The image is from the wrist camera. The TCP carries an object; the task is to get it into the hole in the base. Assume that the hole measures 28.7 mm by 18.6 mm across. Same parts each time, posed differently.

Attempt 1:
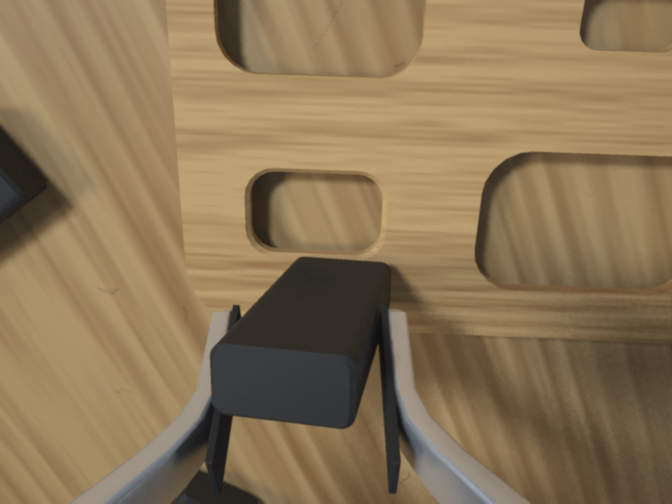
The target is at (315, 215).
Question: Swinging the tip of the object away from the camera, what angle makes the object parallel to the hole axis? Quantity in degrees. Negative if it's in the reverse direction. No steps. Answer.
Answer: -6
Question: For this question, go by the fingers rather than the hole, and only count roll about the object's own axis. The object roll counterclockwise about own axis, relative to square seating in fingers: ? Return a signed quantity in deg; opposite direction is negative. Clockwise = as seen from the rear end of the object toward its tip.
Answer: -1
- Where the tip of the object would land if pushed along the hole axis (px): (342, 278)

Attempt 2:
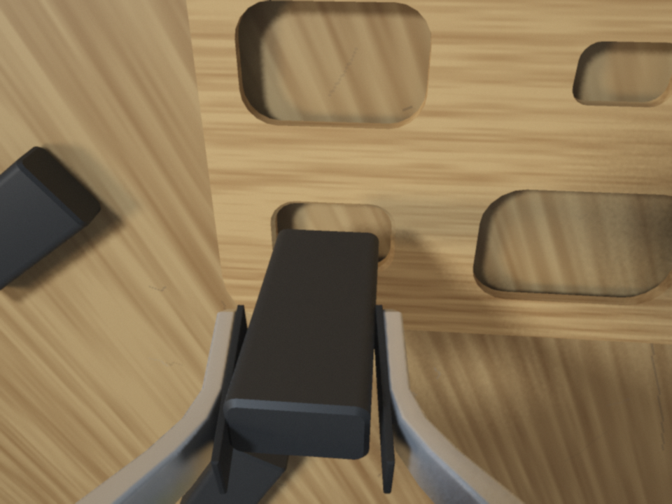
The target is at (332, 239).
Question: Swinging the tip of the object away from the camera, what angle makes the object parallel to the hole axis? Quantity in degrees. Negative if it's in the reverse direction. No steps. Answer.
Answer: 0
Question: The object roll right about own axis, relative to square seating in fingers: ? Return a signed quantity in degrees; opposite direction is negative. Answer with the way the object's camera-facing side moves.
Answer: 0
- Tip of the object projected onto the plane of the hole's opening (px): (334, 214)

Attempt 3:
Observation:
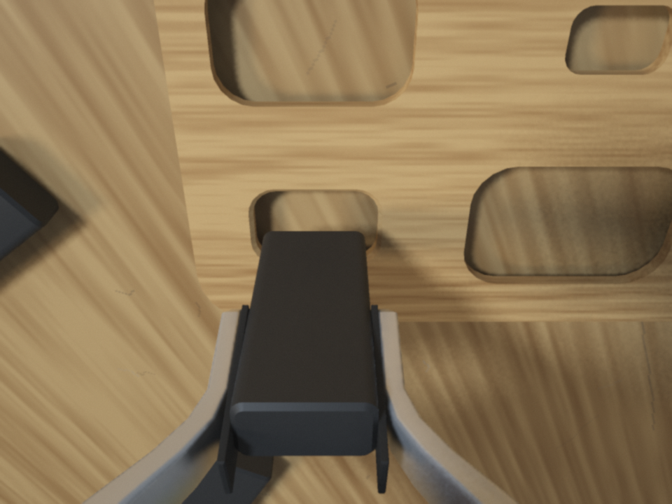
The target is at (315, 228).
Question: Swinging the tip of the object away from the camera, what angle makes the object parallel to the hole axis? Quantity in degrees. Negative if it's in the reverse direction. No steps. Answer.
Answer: 0
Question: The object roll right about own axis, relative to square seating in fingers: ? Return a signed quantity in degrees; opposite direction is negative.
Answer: 0
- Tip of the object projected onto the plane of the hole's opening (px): (315, 228)

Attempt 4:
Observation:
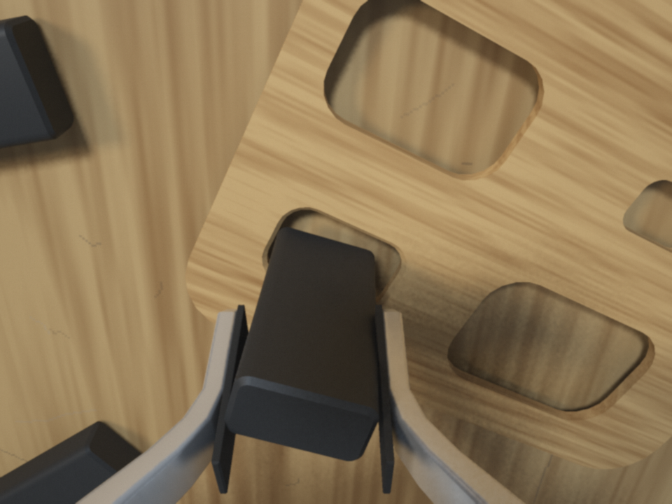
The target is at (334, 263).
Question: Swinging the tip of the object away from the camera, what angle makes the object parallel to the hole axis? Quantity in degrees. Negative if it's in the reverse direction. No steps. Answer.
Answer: -1
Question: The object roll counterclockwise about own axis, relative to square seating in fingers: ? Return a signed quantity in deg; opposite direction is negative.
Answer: -17
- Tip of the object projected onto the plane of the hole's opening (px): (322, 257)
